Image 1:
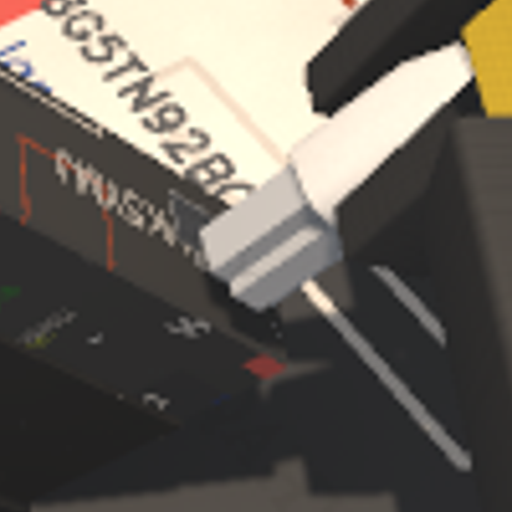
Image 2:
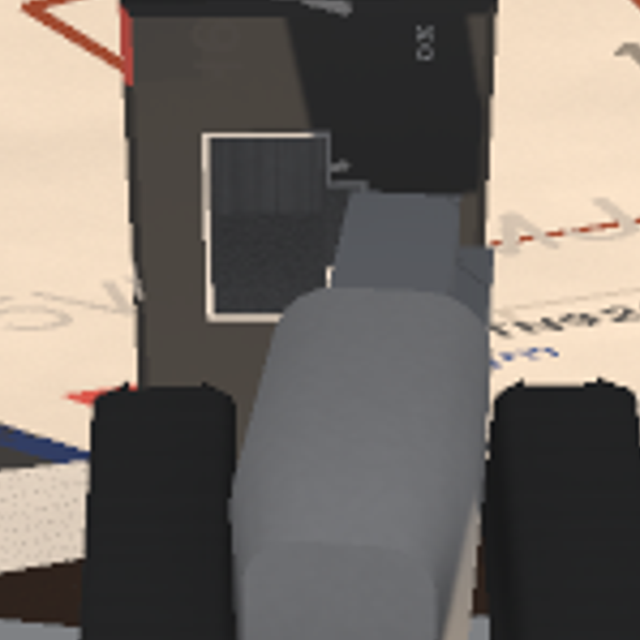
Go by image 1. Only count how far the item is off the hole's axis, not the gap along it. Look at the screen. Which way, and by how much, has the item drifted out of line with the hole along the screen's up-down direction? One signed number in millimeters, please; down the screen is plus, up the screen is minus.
+5.6 mm
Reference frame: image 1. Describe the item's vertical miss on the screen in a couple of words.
Too far down
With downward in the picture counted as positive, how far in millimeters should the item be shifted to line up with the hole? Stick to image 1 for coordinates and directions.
-5.6 mm
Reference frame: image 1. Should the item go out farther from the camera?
Yes
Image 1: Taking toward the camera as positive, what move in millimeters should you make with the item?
-6.4 mm
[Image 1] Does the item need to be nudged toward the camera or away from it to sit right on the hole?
Away from it
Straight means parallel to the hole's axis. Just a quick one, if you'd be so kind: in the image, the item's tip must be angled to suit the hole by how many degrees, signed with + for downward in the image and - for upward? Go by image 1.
-6.0°
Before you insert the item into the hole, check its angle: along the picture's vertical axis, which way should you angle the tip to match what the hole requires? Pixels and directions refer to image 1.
Up
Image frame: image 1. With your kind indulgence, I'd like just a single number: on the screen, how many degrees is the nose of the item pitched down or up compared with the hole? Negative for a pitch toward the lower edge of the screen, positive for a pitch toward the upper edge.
-6.0°
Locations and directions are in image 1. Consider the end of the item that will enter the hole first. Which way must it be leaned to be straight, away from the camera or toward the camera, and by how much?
Away from the camera, 4.9°
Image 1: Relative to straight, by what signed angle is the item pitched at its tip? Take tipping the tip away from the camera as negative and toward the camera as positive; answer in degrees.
+4.9°
